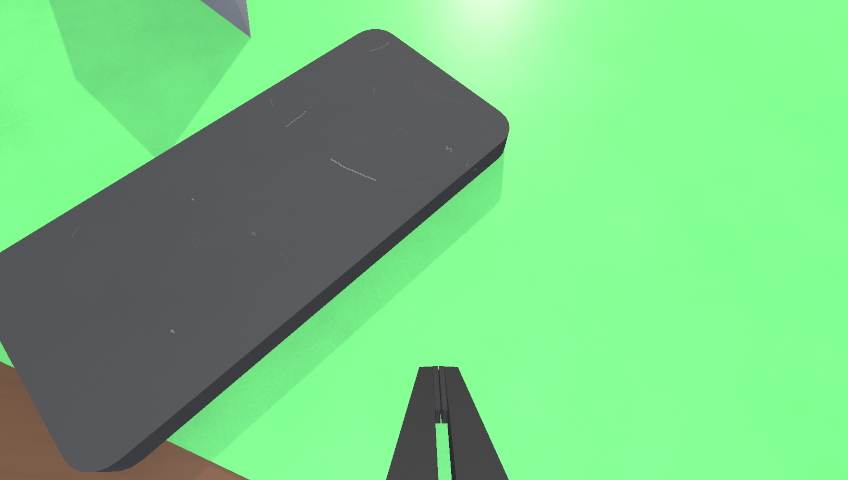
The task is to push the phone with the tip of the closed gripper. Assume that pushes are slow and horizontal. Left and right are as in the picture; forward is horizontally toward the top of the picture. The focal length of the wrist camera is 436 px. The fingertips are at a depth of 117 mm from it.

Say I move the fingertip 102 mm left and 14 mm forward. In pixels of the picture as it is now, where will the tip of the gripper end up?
(77, 319)

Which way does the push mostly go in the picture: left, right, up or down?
left

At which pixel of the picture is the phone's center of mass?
(273, 201)

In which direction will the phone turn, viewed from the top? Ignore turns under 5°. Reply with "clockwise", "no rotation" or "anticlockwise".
clockwise

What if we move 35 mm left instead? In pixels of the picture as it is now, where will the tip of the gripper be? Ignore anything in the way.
(309, 372)

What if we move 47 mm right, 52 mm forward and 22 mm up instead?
(607, 164)

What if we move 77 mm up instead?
(461, 244)

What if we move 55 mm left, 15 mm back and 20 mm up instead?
(181, 429)
